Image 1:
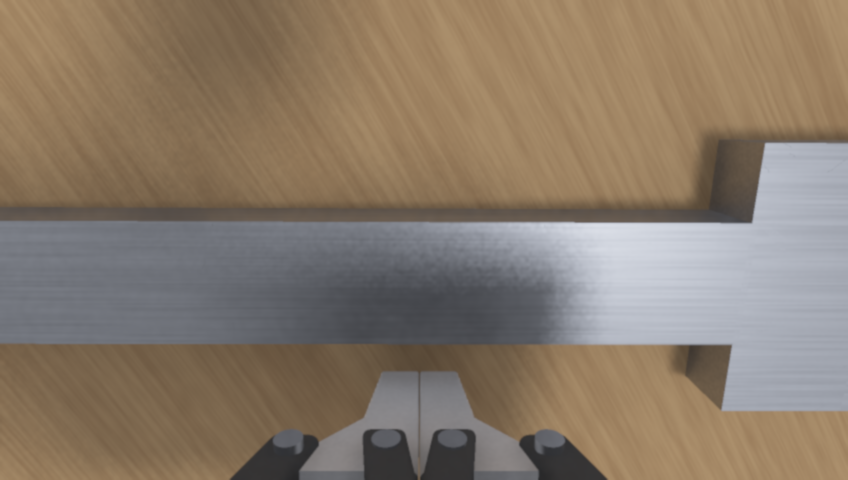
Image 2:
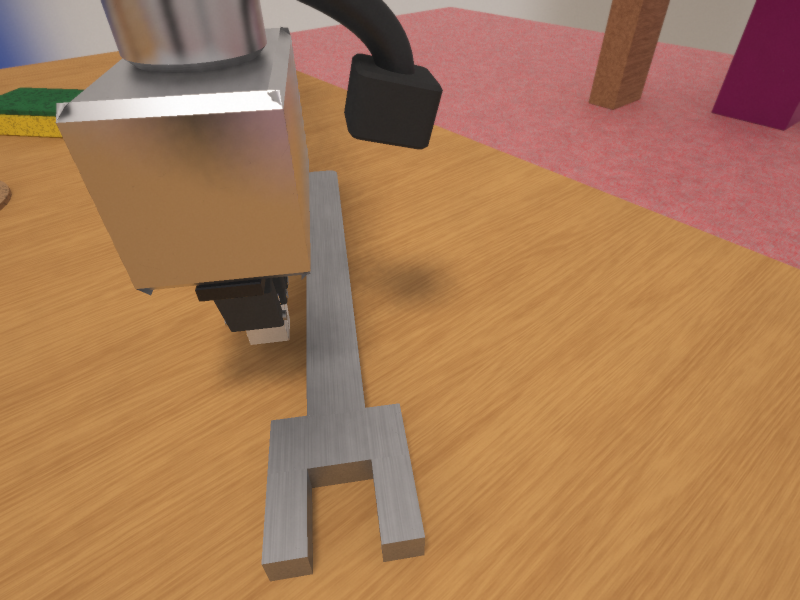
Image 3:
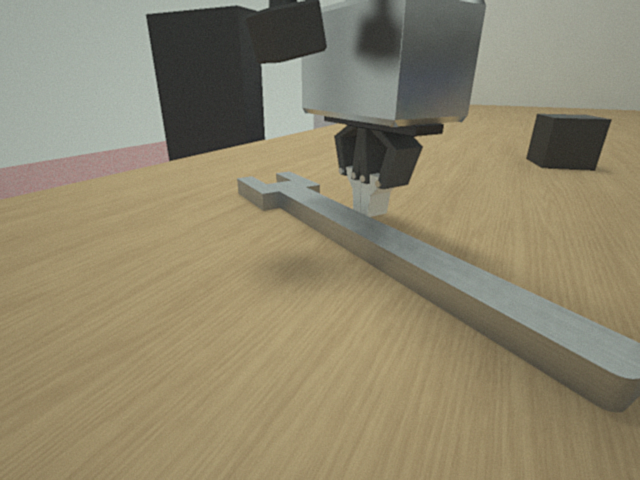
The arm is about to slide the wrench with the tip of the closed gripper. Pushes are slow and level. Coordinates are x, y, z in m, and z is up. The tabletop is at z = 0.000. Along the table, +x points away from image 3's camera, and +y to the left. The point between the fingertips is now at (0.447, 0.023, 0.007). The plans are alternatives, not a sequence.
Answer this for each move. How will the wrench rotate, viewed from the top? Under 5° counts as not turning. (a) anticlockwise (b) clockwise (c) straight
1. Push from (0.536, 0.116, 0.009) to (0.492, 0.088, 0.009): c
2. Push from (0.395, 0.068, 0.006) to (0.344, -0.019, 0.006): a
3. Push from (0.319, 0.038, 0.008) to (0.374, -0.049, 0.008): a
